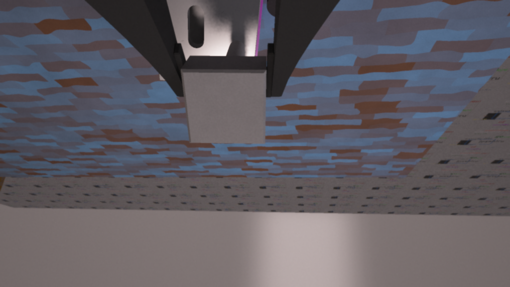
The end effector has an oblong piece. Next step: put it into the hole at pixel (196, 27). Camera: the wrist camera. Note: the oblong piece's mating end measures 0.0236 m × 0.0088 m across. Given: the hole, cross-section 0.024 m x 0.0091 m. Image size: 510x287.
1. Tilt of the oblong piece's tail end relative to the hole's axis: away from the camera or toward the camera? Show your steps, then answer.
If it were straight, the oblong piece would be seen about 23° from end-on
It's seen about 18° from end-on
Its tail end leans 23 - 18 = 5° toward the camera, so its tip points away from the camera
Answer: toward

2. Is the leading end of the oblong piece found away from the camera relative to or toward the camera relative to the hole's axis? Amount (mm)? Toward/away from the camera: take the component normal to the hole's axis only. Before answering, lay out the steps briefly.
Tip at (237, 61), hole at (196, 27)
Gap along the axis ≈ 8.1 mm
Pushed straight in, it lands at (237, 55)
Its miss has a component of 14.7 px away from the camera
Scale that way ≈ 1.68 px/mm
Offset = 14.7 / 1.68 = 8.8 mm
Answer: 8.8 mm away

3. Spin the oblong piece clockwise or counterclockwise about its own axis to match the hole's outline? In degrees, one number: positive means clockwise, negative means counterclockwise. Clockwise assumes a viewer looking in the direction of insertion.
6
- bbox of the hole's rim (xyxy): [187, 5, 204, 48]
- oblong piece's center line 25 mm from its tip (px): (233, 76)
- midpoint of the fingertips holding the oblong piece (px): (229, 92)
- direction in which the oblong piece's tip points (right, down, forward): [0.03, -0.51, 0.86]
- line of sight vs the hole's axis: 20 degrees
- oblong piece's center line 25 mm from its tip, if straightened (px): (235, 80)
